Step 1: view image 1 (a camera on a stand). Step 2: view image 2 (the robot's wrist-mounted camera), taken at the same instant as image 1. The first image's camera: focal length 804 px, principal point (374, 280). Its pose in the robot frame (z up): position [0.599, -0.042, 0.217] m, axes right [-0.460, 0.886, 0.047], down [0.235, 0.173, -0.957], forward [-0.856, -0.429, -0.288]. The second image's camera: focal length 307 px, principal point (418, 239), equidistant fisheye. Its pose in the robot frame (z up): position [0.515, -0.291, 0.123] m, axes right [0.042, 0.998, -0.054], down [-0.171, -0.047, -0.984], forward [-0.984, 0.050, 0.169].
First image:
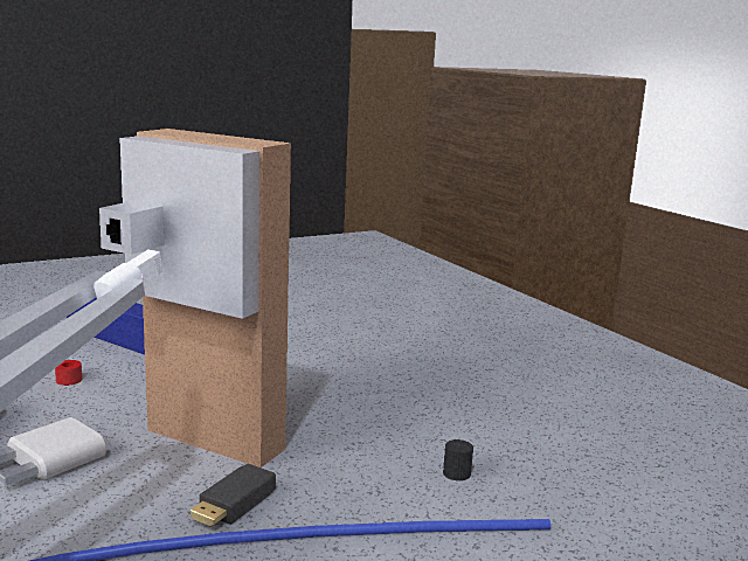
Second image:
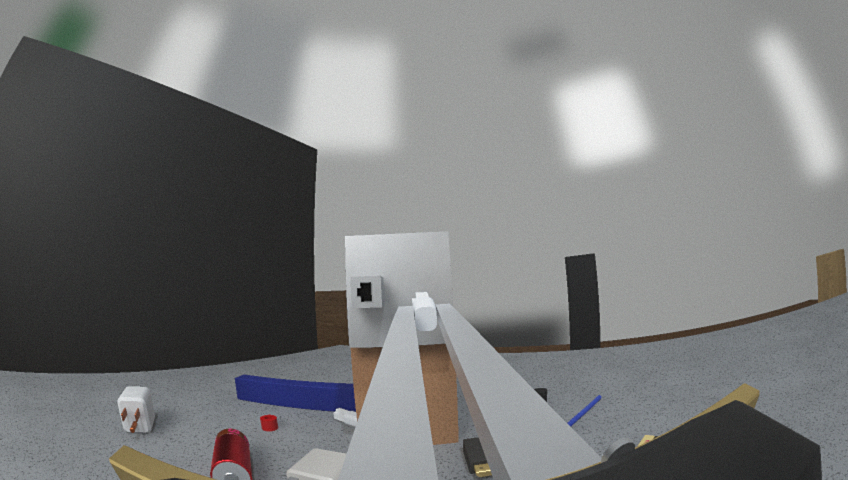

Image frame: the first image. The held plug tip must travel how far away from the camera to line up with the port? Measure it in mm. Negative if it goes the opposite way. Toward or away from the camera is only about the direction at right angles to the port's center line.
+29
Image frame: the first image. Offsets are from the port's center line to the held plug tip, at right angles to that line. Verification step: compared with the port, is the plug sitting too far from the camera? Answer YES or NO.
NO
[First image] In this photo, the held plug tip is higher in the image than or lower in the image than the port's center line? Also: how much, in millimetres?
19 mm lower
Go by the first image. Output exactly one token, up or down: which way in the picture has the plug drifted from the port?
down
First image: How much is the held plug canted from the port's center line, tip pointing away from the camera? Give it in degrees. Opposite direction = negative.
-5
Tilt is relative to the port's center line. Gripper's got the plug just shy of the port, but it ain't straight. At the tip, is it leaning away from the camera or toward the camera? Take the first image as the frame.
Toward
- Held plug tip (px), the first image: (156, 262)
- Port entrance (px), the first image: (115, 231)
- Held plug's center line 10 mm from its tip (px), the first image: (141, 272)
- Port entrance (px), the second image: (366, 292)
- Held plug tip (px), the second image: (421, 301)
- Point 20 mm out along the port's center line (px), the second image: (361, 291)
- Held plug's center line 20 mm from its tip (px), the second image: (424, 311)
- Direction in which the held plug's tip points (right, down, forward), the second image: [-0.05, -0.06, 1.00]
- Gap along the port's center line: 9 mm
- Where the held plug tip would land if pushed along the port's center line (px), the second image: (420, 301)
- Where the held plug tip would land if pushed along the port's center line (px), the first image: (171, 257)
